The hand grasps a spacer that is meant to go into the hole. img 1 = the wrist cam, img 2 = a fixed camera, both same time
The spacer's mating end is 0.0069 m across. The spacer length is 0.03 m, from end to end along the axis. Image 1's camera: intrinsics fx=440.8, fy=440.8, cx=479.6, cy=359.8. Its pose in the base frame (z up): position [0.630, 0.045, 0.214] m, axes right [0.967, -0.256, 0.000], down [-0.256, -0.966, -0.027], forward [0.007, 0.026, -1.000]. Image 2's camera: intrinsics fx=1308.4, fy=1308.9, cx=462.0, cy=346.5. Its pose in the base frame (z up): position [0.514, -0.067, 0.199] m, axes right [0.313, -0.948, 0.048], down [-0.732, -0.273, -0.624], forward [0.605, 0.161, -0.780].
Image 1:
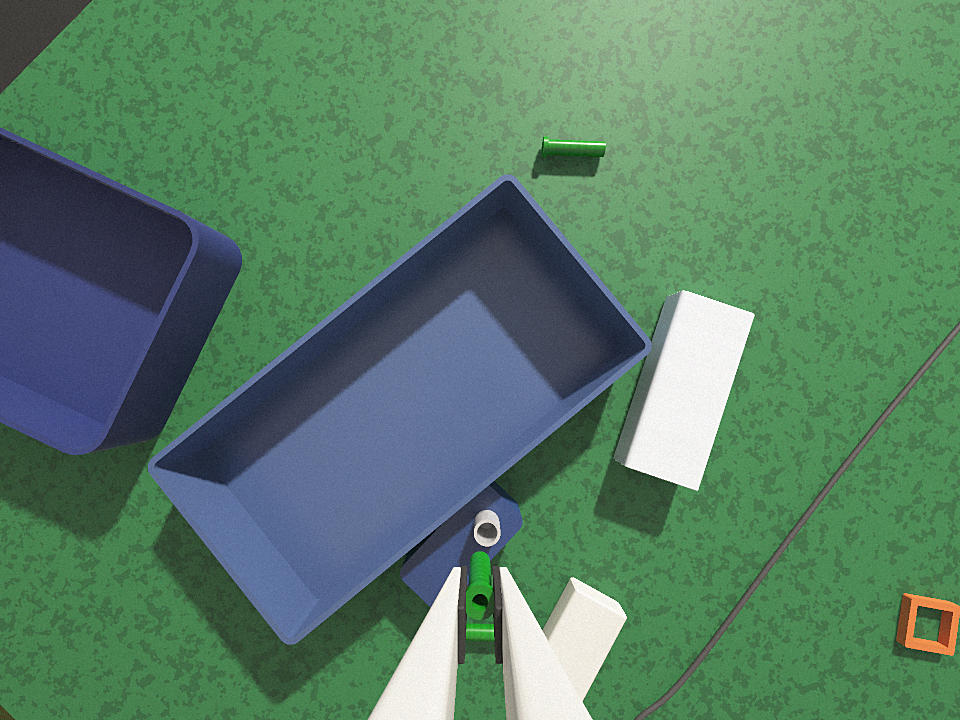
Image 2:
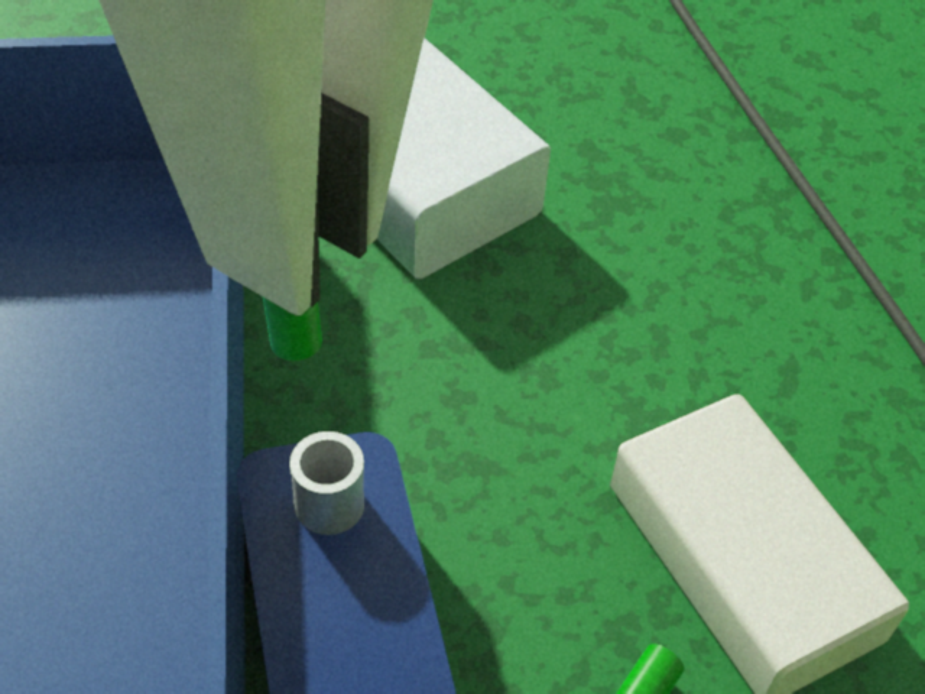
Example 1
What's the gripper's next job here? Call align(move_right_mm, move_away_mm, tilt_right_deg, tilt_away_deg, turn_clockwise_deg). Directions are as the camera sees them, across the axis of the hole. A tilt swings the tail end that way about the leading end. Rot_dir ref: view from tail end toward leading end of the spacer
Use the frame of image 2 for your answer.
align(3.1, 1.2, 2, -2, 0)
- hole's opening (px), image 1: (487, 532)
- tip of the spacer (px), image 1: (479, 561)
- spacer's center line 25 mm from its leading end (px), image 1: (480, 594)
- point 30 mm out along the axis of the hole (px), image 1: (488, 564)
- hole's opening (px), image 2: (326, 461)
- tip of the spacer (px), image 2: (296, 341)
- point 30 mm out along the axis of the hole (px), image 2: (319, 338)
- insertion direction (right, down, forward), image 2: [-0.05, 0.62, 0.78]
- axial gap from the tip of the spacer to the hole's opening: 31.3 mm
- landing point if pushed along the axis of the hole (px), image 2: (306, 470)
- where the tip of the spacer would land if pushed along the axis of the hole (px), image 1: (479, 529)
